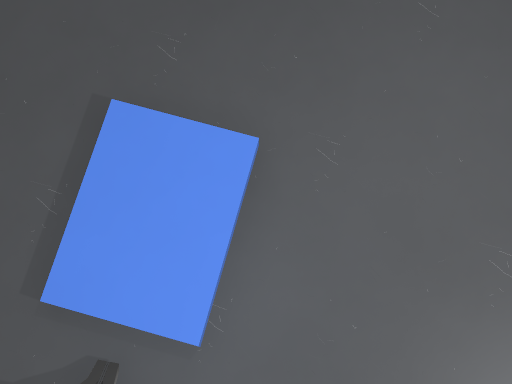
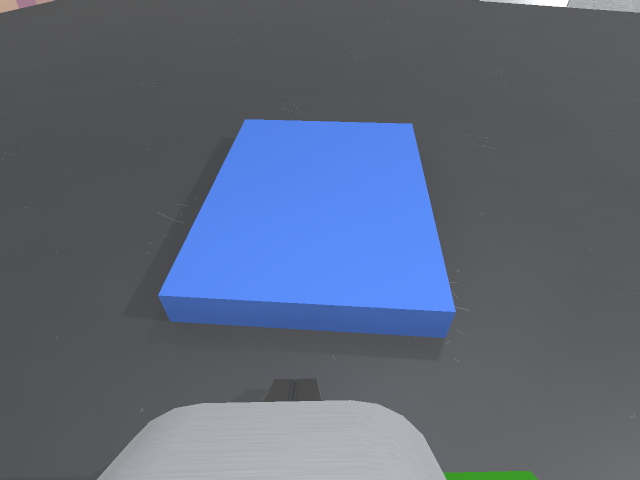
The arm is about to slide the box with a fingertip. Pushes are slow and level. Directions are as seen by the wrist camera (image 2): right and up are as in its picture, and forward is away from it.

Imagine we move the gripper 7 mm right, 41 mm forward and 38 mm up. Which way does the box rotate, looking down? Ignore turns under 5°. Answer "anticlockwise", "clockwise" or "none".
none
